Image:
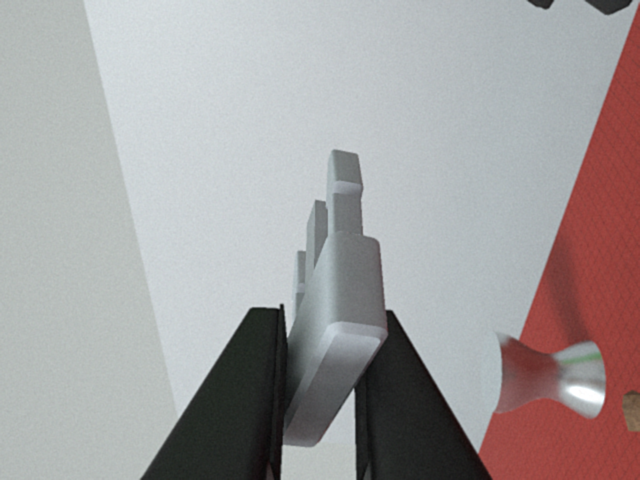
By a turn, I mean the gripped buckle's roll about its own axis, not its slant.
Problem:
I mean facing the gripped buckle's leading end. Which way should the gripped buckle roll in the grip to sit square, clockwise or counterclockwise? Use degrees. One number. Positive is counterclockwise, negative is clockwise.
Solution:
-14

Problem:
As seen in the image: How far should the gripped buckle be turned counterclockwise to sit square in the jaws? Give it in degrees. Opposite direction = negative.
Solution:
14
